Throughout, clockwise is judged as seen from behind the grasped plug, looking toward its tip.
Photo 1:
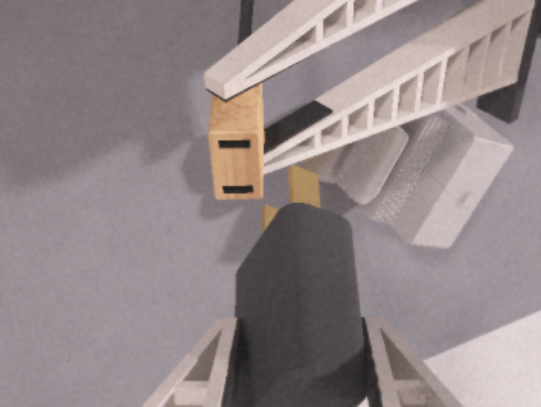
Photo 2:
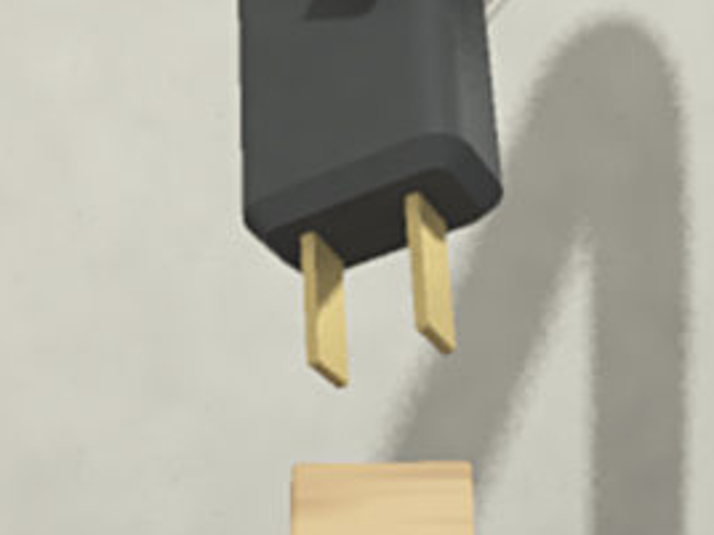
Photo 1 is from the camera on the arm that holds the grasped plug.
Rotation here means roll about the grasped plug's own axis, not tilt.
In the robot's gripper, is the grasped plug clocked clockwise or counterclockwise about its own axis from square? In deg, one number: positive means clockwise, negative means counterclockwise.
28

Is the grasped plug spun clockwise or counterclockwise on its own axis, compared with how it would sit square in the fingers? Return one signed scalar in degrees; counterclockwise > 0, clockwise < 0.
-28
